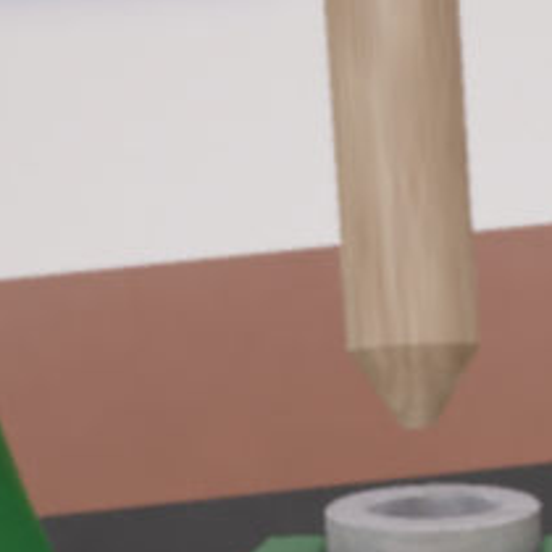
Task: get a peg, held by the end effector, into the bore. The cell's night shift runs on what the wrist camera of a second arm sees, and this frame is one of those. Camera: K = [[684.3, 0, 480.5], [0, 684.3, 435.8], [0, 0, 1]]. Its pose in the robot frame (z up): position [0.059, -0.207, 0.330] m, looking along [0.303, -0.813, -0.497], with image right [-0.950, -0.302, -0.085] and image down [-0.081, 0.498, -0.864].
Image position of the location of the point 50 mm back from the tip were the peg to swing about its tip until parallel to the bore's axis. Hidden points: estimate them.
(411, 98)
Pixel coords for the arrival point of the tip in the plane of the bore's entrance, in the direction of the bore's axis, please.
(421, 500)
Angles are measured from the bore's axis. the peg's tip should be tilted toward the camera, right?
no
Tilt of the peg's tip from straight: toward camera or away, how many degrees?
Toward, 2°
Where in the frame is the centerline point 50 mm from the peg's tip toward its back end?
(398, 104)
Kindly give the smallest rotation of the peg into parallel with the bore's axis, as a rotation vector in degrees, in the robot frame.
[-1, -3, -1]
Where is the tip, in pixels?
(419, 427)
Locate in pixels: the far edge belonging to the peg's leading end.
(419, 426)
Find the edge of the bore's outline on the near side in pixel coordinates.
(434, 517)
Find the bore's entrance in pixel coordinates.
(433, 503)
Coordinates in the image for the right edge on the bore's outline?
(500, 500)
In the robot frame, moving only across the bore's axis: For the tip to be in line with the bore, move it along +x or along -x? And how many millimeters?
-x, 3 mm
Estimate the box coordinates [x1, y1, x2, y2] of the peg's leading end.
[403, 426, 435, 428]
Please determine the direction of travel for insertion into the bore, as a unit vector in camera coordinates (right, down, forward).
[0.02, 0.99, 0.10]
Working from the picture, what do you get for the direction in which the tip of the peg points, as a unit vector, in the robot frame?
[-0.12, 0.43, -0.90]
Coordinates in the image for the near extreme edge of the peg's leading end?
(419, 427)
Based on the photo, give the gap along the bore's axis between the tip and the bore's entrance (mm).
12 mm
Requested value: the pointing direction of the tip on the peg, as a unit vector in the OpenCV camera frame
[0.06, 1.00, 0.06]
